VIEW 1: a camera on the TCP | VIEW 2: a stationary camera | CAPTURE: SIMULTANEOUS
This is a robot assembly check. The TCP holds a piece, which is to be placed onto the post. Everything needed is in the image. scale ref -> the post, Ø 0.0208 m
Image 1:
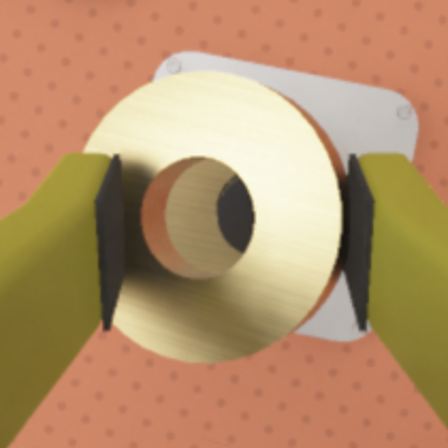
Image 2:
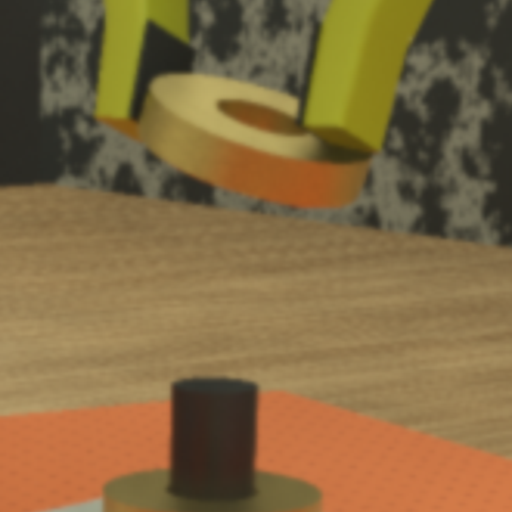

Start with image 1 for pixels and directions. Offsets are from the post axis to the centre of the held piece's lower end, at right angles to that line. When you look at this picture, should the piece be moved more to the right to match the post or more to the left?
right
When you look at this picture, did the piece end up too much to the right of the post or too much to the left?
left
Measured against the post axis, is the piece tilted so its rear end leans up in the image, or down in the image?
Up
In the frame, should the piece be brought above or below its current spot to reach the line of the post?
Below
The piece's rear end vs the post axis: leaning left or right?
Left
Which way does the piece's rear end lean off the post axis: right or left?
Left
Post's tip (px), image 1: [257, 215]
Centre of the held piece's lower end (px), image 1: [218, 215]
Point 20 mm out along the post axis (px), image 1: [260, 222]
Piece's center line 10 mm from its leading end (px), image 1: [198, 217]
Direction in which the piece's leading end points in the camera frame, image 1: [0.34, 0.00, 0.94]
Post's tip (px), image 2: [215, 384]
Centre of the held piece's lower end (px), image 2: [247, 161]
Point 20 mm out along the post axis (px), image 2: [217, 301]
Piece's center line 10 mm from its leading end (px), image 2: [261, 120]
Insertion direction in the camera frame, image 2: [0.00, 0.97, 0.23]
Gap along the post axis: 53.6 mm
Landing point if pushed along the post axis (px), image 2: [240, 391]
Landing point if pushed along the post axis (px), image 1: [222, 199]
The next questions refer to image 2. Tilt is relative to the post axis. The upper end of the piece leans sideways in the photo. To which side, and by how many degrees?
Right, 16°
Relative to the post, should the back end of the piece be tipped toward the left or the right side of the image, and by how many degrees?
Toward the left side, 16 degrees
